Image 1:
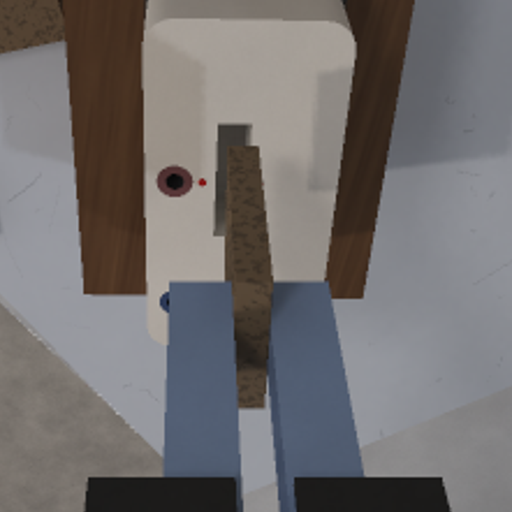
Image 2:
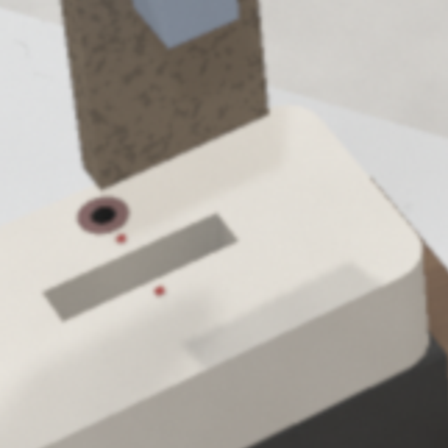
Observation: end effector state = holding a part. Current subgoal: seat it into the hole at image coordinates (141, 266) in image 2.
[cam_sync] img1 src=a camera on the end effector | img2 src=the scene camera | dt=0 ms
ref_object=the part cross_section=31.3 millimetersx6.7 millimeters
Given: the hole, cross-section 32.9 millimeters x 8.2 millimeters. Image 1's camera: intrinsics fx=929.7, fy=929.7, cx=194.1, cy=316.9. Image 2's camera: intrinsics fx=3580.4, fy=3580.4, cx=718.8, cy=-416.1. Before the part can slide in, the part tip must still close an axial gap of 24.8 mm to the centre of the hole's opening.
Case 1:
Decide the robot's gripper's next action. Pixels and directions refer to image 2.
Shift the part 8 mm to the left and 2 mm toward the viewer. Then slide it straight in.
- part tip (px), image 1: [240, 207]
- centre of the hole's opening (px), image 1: [232, 182]
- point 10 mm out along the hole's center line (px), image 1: [233, 204]
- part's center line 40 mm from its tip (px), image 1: [248, 321]
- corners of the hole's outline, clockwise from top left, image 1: [217, 123], [252, 124], [244, 236], [213, 236]
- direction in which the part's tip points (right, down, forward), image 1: [0.00, -0.63, 0.77]
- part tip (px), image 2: [176, 142]
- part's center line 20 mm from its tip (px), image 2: [166, 52]
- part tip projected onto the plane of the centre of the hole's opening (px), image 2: [190, 248]
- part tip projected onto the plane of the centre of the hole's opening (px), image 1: [237, 151]
